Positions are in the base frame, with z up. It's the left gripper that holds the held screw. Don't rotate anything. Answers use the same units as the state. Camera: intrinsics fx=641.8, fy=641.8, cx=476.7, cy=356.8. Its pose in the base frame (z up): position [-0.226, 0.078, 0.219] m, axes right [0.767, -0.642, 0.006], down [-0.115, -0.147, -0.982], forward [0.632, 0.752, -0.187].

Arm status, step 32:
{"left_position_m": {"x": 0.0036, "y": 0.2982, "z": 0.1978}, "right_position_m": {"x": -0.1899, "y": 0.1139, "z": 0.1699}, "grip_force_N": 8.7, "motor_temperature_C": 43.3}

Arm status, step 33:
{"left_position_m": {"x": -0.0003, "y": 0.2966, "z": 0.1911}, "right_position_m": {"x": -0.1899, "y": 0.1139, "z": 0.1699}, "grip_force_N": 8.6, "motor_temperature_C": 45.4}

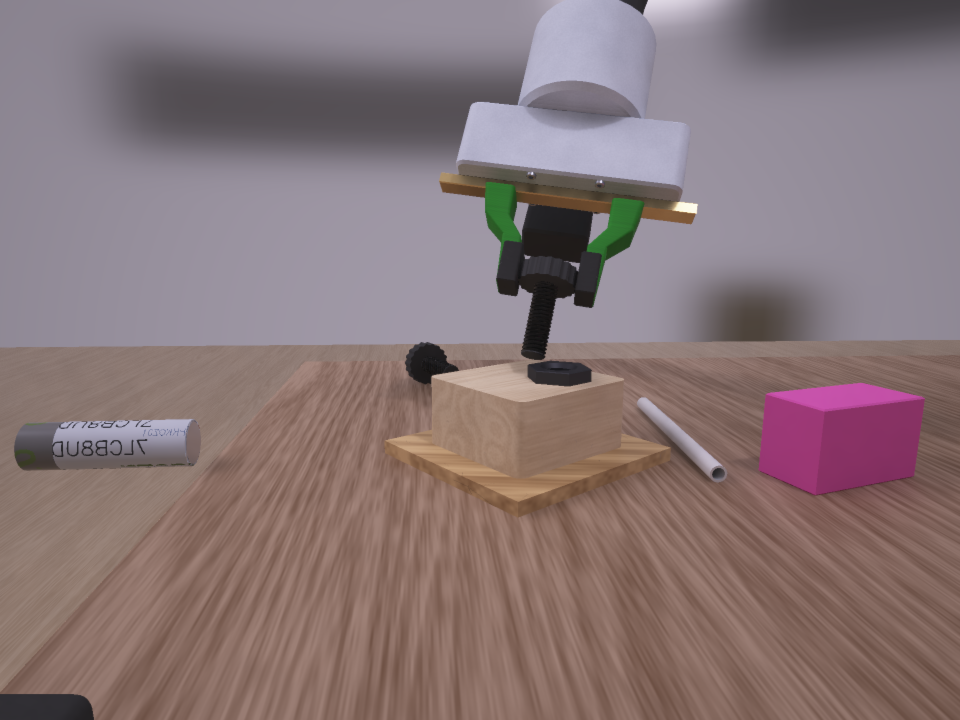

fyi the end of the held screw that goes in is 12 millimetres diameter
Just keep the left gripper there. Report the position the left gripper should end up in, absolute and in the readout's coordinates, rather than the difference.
{"x": -0.0003, "y": 0.2966, "z": 0.1911}
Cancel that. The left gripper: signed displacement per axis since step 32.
{"x": -0.0039, "y": -0.0016, "z": -0.0067}
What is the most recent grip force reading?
8.6 N
